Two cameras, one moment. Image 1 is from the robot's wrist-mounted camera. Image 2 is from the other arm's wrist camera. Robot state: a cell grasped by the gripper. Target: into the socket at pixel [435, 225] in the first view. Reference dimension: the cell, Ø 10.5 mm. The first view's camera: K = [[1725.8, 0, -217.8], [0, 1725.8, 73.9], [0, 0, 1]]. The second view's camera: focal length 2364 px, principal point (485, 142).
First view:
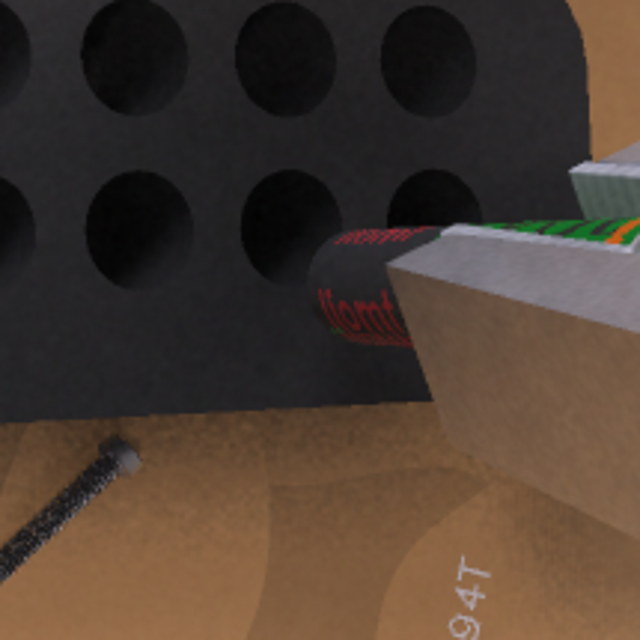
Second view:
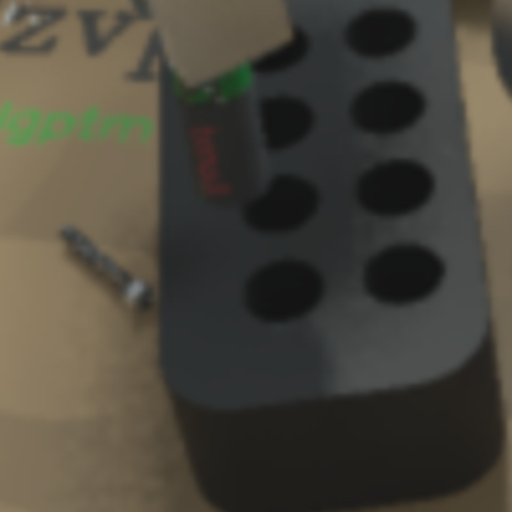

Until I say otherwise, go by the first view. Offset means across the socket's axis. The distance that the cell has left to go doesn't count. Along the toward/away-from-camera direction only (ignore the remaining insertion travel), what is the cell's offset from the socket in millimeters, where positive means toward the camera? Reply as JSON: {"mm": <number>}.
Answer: {"mm": 14}

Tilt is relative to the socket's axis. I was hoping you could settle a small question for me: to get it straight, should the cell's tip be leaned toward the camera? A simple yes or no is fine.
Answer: Yes

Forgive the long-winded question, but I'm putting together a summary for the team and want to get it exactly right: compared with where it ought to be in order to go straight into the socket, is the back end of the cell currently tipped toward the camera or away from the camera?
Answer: Toward

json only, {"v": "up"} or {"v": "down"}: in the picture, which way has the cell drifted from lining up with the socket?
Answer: {"v": "down"}

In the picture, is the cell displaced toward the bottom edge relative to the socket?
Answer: Yes

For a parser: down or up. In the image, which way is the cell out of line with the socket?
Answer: down
